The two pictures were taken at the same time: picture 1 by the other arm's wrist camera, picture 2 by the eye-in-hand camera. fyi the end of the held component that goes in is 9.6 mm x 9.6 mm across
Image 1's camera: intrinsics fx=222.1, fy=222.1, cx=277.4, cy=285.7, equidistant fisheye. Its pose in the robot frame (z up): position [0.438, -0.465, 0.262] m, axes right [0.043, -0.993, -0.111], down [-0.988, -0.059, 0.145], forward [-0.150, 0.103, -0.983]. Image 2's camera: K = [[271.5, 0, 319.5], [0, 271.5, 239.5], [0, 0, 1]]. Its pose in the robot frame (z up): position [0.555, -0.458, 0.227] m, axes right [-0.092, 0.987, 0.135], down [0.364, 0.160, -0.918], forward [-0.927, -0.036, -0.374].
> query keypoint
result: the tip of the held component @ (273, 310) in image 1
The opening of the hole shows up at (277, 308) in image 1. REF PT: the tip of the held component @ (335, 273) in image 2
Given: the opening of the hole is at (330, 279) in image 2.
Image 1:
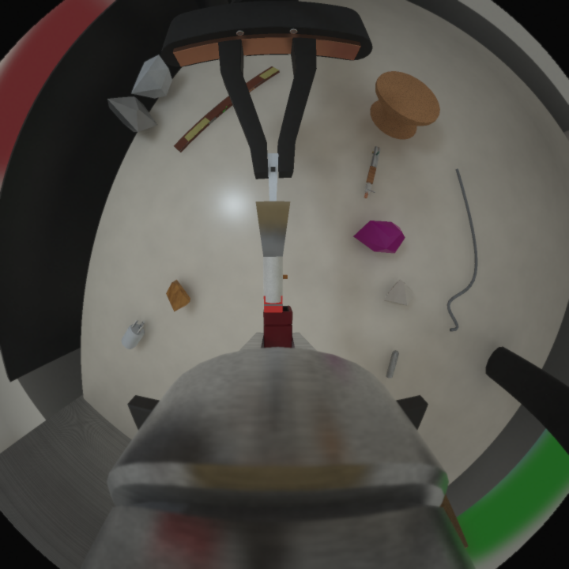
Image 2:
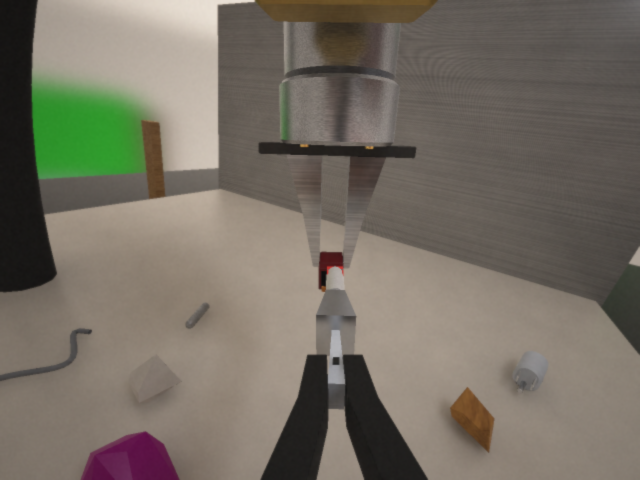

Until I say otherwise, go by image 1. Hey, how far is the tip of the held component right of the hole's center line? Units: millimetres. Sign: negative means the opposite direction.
-2

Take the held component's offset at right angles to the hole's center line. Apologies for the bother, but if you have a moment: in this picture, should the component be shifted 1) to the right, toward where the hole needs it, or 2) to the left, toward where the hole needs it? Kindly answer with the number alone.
1

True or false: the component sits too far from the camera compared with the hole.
False

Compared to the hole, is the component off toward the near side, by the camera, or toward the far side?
Toward the near side, 5 mm.
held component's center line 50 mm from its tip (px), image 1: (272, 215)
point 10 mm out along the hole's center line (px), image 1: (277, 290)
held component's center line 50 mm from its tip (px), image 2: (335, 328)
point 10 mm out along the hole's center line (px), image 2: (330, 288)
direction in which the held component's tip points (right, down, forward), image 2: [0.05, -0.38, 0.93]
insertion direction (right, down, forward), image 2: [0.05, -0.38, 0.92]
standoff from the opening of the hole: 0 mm
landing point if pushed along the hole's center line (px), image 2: (335, 272)
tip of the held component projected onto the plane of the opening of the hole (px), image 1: (273, 310)
